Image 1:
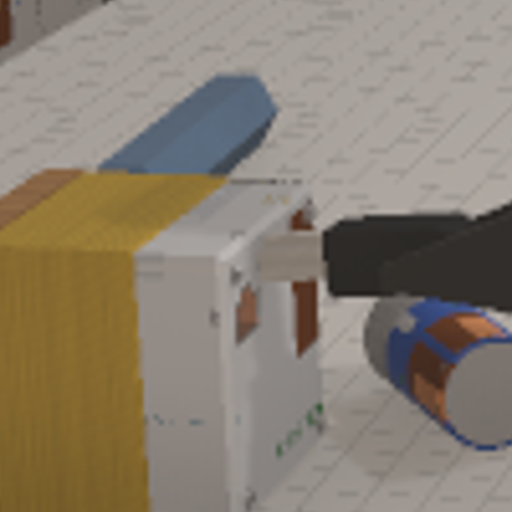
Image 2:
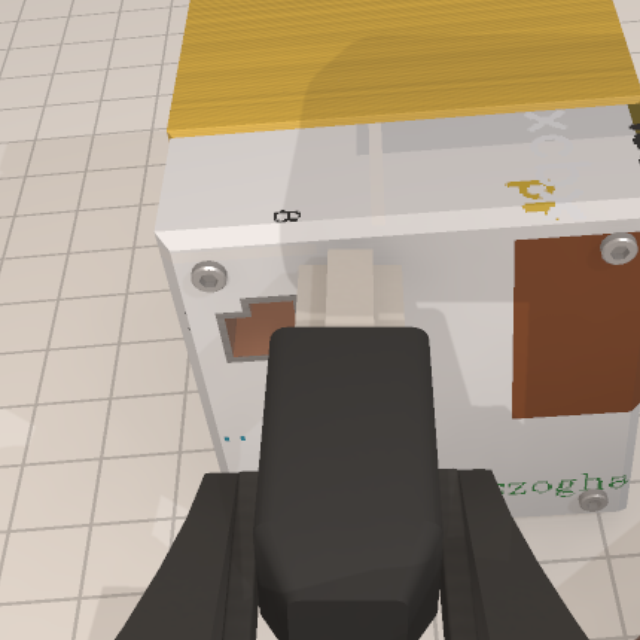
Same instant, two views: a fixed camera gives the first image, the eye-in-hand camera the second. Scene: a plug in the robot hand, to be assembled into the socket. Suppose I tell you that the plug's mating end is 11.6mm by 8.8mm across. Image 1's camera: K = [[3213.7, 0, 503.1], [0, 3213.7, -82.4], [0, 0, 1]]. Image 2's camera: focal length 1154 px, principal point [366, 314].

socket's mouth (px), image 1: [247, 316]
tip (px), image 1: [268, 261]
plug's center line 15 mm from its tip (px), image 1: [336, 257]
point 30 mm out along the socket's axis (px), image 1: [385, 322]
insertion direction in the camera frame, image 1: [-0.96, -0.01, 0.27]
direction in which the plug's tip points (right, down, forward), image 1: [-0.96, 0.08, 0.28]
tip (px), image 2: [350, 286]
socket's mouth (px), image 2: [277, 334]
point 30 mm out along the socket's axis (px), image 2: [265, 544]
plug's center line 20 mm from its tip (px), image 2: [349, 409]
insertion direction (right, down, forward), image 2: [-0.02, -0.71, 0.71]
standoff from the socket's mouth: 0.19 cm
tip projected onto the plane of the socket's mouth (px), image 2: [350, 275]
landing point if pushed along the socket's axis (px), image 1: [260, 260]
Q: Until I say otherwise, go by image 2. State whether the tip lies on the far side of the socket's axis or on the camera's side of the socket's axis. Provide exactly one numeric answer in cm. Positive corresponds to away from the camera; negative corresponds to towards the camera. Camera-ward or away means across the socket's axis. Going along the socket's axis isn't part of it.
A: -1.02
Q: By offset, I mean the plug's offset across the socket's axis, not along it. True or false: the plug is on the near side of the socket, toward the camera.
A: True
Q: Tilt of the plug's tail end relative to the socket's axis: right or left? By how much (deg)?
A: left, 1°
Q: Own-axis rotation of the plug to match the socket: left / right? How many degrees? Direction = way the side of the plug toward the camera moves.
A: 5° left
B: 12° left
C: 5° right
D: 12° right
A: A
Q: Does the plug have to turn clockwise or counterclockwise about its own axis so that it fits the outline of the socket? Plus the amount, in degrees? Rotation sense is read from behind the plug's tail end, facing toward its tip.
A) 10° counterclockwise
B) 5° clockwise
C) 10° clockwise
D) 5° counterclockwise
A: D
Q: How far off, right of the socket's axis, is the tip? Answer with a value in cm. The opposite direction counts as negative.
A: 0.85
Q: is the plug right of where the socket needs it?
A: yes
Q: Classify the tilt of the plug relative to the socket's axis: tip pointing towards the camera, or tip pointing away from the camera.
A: away
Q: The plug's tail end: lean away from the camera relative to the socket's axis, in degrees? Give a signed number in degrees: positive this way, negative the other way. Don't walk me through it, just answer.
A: -5
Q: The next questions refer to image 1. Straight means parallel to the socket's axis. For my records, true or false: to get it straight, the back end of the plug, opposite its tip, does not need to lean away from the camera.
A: False
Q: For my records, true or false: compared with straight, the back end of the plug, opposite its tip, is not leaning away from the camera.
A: True
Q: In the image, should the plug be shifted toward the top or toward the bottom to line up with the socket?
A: Toward the bottom
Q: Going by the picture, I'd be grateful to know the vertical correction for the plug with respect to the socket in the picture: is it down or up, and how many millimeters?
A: Down, 11.6 mm
